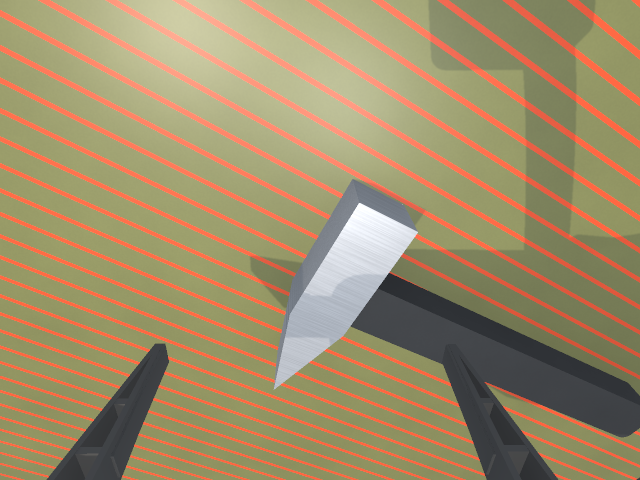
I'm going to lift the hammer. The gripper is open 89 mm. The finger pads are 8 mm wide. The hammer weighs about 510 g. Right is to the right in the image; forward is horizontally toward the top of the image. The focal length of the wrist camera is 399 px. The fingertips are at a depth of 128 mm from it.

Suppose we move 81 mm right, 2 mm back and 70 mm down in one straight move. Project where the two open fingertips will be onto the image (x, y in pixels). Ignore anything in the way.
(383, 248) and (565, 250)

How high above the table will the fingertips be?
-1 mm

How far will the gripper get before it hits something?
About 64 mm

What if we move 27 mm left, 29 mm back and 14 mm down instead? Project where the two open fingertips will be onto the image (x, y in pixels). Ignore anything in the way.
(121, 384) and (353, 383)

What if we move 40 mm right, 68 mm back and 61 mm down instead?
(300, 364) and (464, 364)

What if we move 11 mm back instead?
(172, 378) and (437, 378)

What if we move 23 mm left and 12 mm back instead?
(104, 380) and (371, 379)

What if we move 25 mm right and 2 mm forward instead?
(246, 346) and (522, 346)

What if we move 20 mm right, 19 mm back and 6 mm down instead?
(239, 378) and (485, 378)
